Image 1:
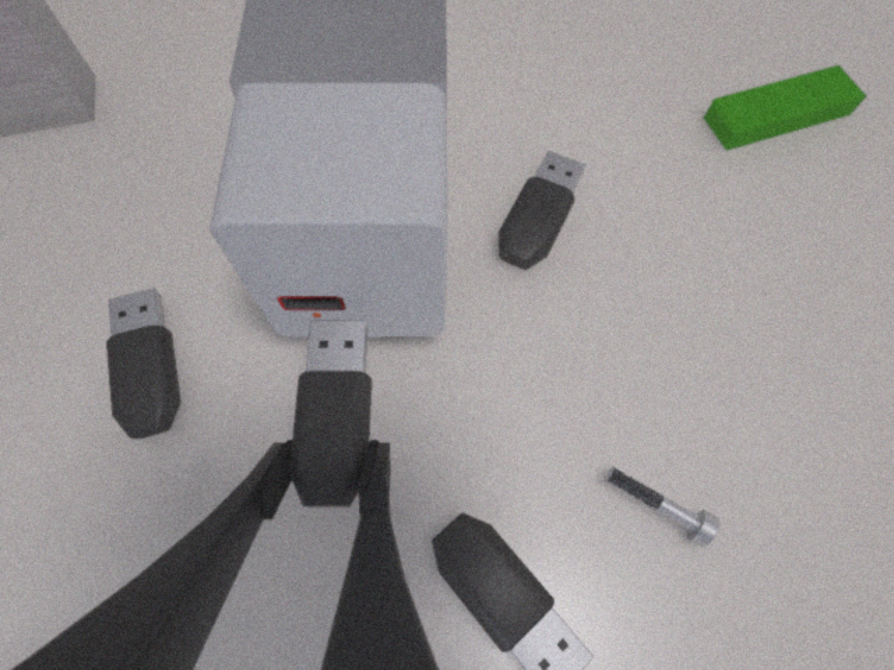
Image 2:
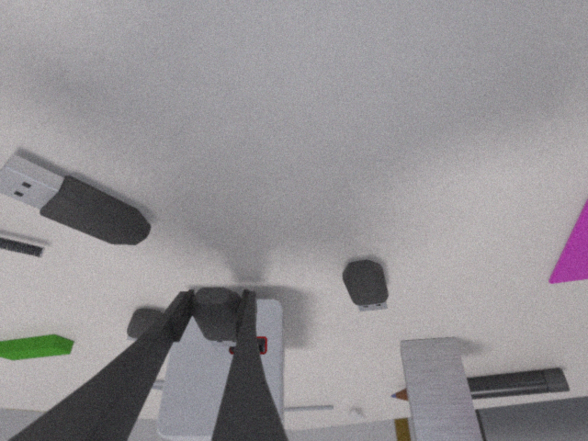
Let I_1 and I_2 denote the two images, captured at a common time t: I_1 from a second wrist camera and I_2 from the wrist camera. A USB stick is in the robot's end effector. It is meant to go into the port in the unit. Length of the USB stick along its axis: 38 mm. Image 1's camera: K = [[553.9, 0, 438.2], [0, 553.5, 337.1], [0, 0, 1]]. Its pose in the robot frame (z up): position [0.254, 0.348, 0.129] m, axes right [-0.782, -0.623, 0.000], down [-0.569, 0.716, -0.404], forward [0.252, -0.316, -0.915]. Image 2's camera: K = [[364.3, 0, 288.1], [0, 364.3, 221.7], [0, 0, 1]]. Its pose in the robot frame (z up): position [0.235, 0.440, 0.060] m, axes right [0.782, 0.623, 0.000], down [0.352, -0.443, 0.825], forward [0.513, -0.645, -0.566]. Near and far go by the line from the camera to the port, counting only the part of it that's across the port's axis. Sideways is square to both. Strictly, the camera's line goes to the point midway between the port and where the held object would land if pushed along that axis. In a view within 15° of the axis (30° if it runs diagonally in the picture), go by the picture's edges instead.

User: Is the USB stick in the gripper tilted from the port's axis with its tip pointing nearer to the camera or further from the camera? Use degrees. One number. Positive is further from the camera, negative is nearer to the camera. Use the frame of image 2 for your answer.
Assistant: -2
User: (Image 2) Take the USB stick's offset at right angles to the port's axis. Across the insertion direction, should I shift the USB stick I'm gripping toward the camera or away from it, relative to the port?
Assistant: I should shift it toward the camera.
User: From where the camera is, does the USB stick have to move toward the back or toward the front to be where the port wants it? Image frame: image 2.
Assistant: front
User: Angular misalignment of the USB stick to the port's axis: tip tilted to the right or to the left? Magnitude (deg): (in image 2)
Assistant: left, 1 deg
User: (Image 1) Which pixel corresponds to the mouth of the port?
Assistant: (312, 303)
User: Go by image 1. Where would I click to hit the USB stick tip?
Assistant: (339, 323)
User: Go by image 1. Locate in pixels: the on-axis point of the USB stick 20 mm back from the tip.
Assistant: (333, 413)
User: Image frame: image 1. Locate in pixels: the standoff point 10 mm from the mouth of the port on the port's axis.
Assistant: (307, 345)
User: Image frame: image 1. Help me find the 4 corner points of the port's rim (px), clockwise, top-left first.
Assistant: (280, 297), (339, 297), (342, 308), (286, 308)
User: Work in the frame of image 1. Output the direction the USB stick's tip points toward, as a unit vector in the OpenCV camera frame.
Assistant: [0.00, -0.93, 0.37]
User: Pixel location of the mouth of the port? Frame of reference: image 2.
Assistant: (248, 345)
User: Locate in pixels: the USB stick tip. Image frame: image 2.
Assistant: (229, 340)
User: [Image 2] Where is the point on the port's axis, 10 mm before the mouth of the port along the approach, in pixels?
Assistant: (245, 337)
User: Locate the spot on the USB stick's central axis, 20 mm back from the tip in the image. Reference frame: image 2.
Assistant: (221, 319)
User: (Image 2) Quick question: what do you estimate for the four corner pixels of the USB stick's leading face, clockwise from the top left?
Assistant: (214, 334), (246, 334), (245, 346), (212, 346)
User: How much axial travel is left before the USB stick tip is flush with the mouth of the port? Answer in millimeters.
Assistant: 5 mm
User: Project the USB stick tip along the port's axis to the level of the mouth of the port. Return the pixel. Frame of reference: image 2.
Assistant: (231, 344)
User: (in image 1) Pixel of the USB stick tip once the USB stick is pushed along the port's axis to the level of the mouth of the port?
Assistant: (341, 304)
